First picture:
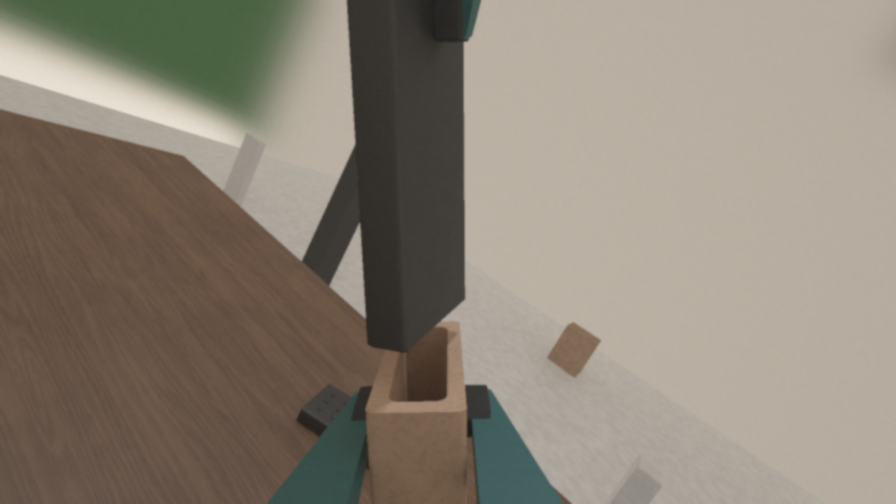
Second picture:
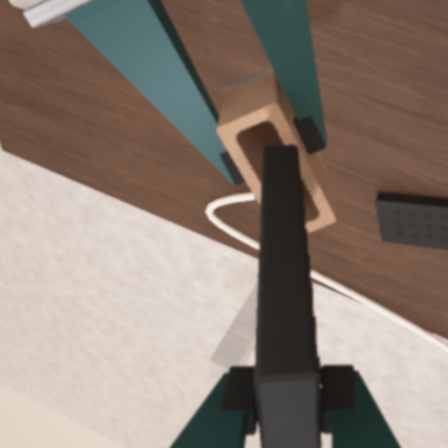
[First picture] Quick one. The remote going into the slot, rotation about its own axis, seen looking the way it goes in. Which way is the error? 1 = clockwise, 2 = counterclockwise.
1
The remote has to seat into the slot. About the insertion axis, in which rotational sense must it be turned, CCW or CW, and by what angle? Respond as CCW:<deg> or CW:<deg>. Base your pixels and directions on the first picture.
CCW:22.7
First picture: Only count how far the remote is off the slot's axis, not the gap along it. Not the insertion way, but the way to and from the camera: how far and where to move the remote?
2.9 mm closer to the camera
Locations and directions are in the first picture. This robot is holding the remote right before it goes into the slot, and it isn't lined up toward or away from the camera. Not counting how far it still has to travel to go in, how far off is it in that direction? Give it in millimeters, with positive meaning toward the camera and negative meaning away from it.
-2.9 mm
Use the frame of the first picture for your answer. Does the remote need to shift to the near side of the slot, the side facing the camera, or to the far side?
near
